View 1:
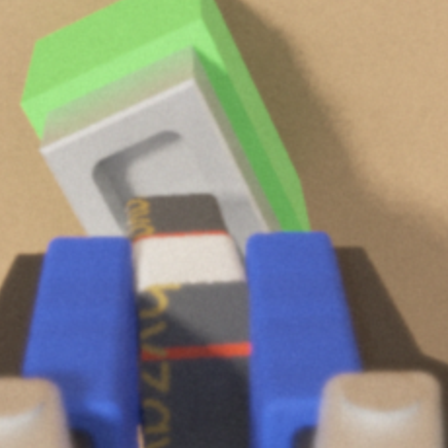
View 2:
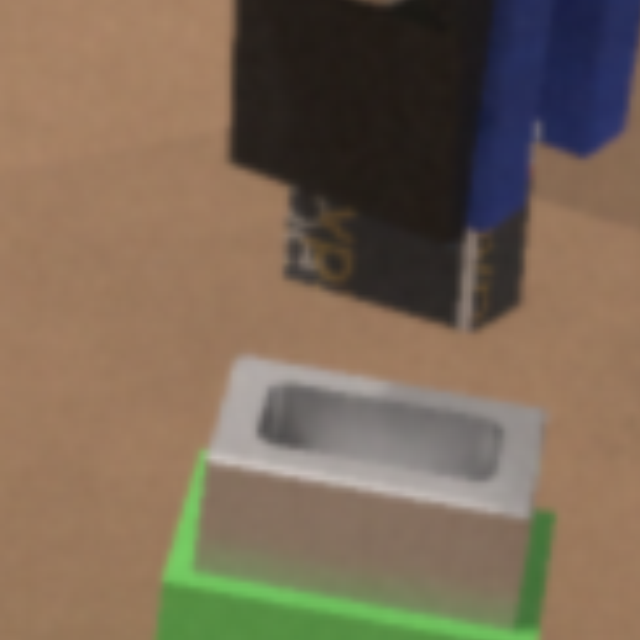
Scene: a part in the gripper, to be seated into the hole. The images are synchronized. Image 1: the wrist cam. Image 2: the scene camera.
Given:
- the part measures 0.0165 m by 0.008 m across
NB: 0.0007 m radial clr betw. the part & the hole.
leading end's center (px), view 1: (173, 284)
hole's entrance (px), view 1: (172, 225)
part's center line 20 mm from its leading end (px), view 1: (196, 383)
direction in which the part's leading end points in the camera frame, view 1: [-0.05, -0.38, 0.92]
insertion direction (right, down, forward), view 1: [0.02, -0.48, 0.88]
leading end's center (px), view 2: (401, 289)
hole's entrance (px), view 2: (380, 431)
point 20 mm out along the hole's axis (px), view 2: (415, 196)
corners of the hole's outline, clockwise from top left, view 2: (271, 379), (504, 420), (493, 485), (253, 441)
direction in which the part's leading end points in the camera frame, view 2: [-0.04, 0.94, 0.34]
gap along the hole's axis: 12.2 mm
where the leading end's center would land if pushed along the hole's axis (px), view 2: (380, 431)
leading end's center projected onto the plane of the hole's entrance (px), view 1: (172, 224)
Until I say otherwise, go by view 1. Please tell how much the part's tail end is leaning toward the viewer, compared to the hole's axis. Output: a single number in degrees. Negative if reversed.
+6
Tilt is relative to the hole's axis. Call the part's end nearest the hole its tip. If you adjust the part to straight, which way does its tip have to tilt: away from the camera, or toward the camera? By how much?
Toward the camera, 6 degrees
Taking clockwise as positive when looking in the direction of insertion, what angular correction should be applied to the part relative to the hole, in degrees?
-24°
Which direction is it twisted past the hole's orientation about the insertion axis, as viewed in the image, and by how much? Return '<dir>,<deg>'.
clockwise,24
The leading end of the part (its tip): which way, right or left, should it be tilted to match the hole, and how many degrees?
Right, 4°
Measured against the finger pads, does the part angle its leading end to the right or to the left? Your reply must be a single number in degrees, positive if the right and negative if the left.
-5
